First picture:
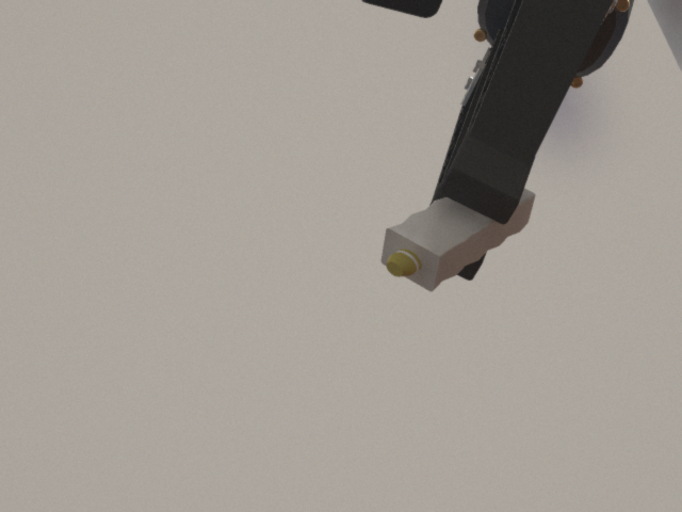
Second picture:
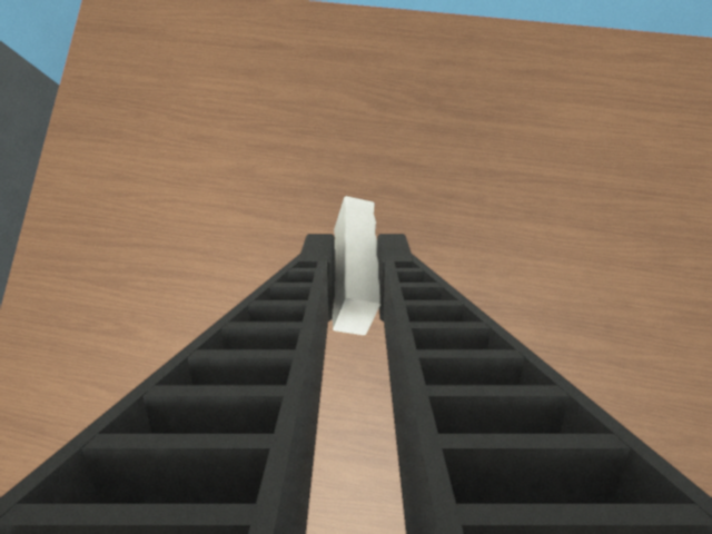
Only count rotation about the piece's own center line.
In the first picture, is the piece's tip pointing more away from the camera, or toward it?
Toward

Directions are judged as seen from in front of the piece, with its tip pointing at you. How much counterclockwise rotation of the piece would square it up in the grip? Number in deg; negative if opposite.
-16

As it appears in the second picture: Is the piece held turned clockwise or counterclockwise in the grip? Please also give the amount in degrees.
Clockwise, 16°

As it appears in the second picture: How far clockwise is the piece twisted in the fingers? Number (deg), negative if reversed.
16
